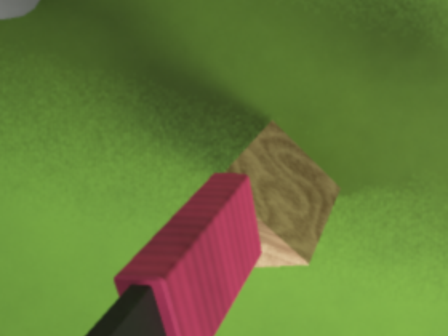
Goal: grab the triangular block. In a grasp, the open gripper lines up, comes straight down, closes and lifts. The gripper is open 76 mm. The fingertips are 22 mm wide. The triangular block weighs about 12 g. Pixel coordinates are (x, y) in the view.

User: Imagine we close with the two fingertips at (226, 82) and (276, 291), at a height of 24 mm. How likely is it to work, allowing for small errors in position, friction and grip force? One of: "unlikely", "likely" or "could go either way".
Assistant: likely
